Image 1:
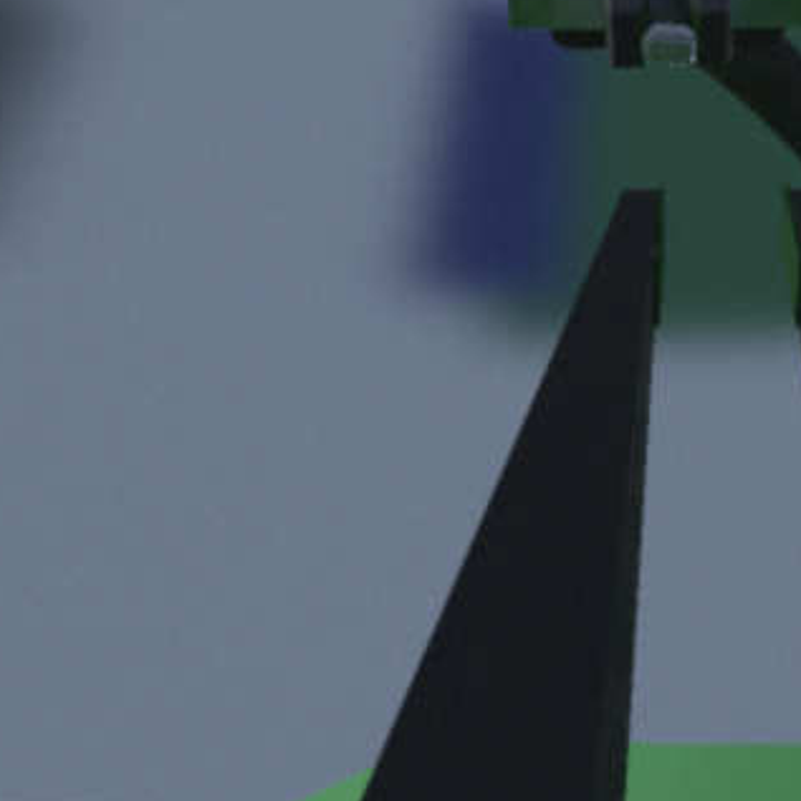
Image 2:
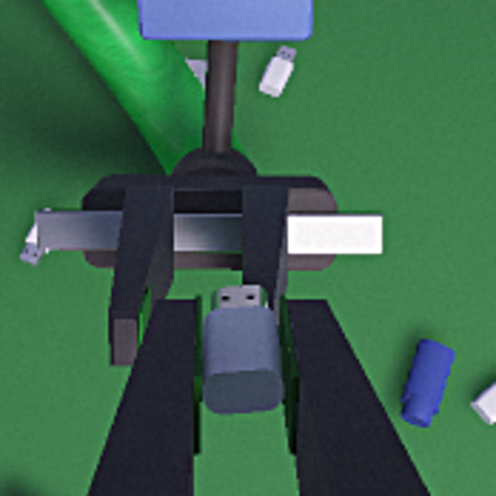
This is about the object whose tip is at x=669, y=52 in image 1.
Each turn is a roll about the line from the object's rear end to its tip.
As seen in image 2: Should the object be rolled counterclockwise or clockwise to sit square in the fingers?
Clockwise
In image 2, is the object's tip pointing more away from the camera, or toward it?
Away
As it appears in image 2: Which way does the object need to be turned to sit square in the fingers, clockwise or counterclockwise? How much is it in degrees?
6° clockwise
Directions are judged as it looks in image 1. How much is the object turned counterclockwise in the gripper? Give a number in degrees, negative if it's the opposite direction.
-6
